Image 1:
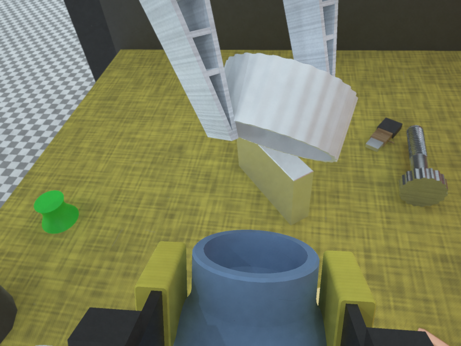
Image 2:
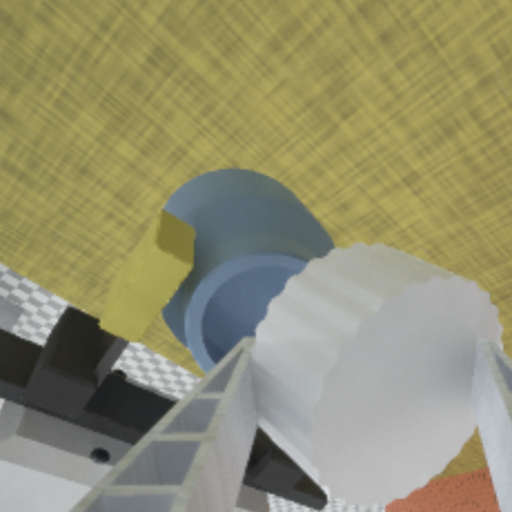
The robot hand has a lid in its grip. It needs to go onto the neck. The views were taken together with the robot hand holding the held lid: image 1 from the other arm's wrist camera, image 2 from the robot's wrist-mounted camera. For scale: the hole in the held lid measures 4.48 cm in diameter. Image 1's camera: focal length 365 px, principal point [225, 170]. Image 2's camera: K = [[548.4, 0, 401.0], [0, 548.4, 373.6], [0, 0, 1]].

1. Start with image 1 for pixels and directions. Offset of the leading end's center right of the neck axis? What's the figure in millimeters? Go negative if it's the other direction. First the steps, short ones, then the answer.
Leading end at [270, 141], neck at [255, 250]
Gap along the axis ≈ 36.0 mm
Pushed straight on, it lands at [265, 235]
Its miss has a component of 9.4 px right
Scale that way ≈ 2.79 px/mm
Offset = 9.4 / 2.79 = 3.4 mm
Answer: 3.4

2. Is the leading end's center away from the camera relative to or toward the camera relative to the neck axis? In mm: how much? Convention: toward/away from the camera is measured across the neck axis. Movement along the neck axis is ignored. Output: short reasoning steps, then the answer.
Image 1: leading end at [270, 141], neck at [255, 250]
Image 2: leading end at [350, 353], neck at [270, 328]
Let g be the gap along the axis, d the offset away from image 1's camera, and s the offset to the right in image 1
s ≈ 3.4 mm
In image 1 it looks 38.9 mm out along the axis: 0.93 g + 0.38 d - 0.01 s = 38.9
In image 2 it looks 14.0 mm across the axis (right is positive): 0.81 d + 0.59 s = 14.0
Solving: g = 35.8 mm, d = 14.8 mm
Answer: away, 14.8 mm

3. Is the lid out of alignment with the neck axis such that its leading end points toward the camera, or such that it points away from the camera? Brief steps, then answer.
If it were straight, the lid would be seen about 85° from end-on
It's seen about 97° from end-on
Its rear end leans 97 - 85 = 12° away from the camera, so its leading end points toward the camera
Answer: toward

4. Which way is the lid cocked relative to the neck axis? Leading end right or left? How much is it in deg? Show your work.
Leading end at [270, 141]
20 mm back along its center line: [287, 89]
If it were straight, that would be at [273, 84]
The difference has a component of 14.7 px right
At about 2.82 px/mm, that's 14.7 / 2.82 = 5.2 mm
Its rear end leans asin(5.2 / 20) = 15° that way, so its leading end points left
Answer: left, 15°

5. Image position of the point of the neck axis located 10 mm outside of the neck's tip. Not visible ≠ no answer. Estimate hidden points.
[256, 221]

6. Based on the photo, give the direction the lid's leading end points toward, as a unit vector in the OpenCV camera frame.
[-0.32, 0.95, -0.01]

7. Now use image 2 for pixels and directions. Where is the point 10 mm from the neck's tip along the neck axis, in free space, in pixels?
[276, 345]

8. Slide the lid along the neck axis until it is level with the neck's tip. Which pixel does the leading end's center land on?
[312, 292]

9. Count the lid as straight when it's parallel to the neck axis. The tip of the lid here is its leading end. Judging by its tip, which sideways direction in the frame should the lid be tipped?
Right

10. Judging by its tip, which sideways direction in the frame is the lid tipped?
Left
